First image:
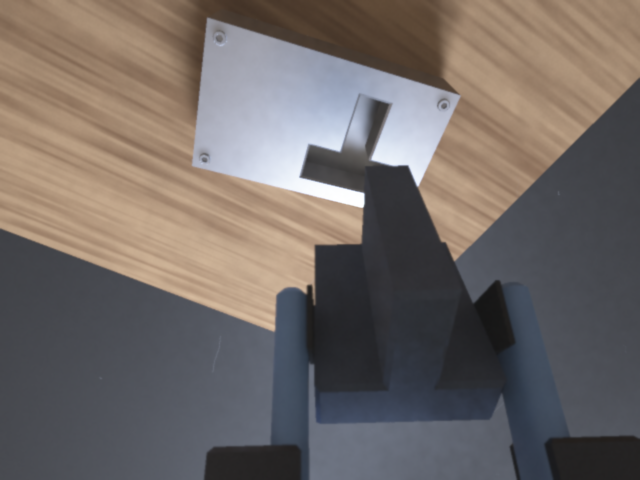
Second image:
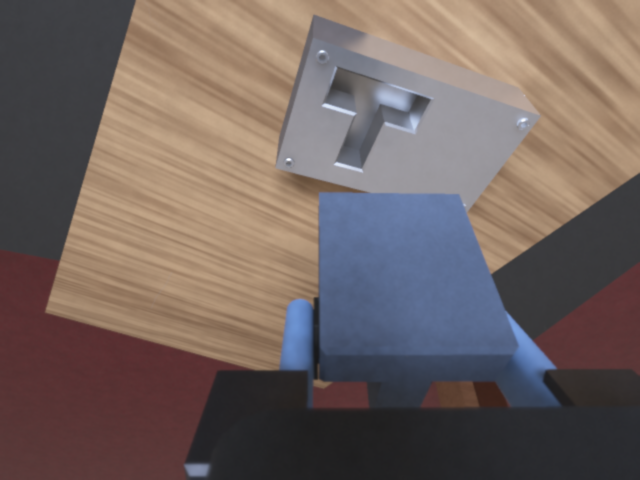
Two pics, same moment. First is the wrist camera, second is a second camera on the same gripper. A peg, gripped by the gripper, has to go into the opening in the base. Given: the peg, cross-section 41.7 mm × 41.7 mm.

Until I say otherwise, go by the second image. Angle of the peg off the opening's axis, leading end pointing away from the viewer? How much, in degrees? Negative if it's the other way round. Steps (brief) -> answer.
Leading end at (380, 239)
50 mm back along its center line: (402, 383)
If it were straight, that would be at (402, 383)
The difference has a component of 0.0 px toward the viewer
At about 1.78 px/mm, that's 0.0 / 1.78 = 0.0 mm
Its rear end leans asin(0.0 / 50) = 0° that way
Answer: 0

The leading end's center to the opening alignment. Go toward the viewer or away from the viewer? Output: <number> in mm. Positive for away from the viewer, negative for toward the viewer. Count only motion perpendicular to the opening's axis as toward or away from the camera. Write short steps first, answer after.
The second image: leading end at (380, 239), opening at (366, 129)
The first image: leading end at (381, 225), opening at (358, 146)
Let g be the gap along the axis, d the offset away from the second image's camera, and s the offset to the right in the second image
s ≈ -1.4 mm
In the second image it looks 36.1 mm out along the axis: 0.51 g + 0.86 d + 0.01 s = 36.1
In the first image it looks 25.0 mm out along the axis: 0.4 g - 0.92 d = 25.0
Solving: g = 67.3 mm, d = 2.1 mm
Answer: -2.1

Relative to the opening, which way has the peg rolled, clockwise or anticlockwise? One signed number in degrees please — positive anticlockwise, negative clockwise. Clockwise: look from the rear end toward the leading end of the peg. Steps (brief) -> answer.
Across its leading end, its midline runs from (321, 239) to (438, 240)
Matched to the opening, that would run from (324, 227) to (432, 251)
So it's rolled about 17° anticlockwise
Answer: +17

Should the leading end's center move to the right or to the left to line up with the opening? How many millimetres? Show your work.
Leading end at (380, 239), opening at (366, 129)
Gap along the axis ≈ 67.5 mm
Pushed straight in, it lands at (363, 133)
Its miss has a component of 3.2 px to the left
Scale that way ≈ 2.24 px/mm
Offset = 3.2 / 2.24 = 1.4 mm
Answer: 1.4 mm right

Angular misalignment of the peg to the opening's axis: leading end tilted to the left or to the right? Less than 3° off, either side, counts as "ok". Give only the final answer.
ok
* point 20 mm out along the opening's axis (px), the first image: (363, 165)
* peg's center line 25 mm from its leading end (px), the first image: (393, 278)
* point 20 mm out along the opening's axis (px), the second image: (370, 154)
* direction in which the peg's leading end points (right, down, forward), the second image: [-0.02, -0.71, 0.70]
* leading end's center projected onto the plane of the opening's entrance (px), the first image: (361, 141)
